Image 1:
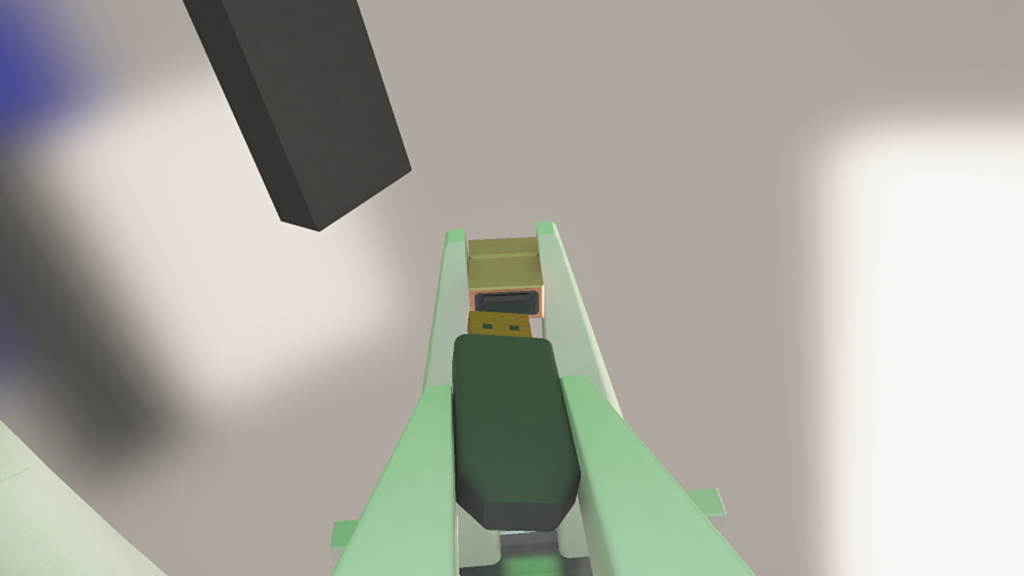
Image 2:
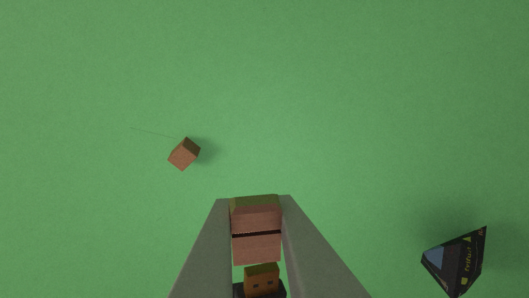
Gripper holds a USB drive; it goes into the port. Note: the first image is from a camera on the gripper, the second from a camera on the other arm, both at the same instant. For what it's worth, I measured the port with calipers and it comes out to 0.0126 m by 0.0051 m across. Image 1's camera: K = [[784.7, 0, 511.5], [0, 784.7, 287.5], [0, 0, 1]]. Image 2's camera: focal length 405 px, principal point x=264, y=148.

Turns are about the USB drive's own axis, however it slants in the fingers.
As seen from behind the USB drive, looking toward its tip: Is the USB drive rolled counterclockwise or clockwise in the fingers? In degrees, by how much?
Clockwise, 9°
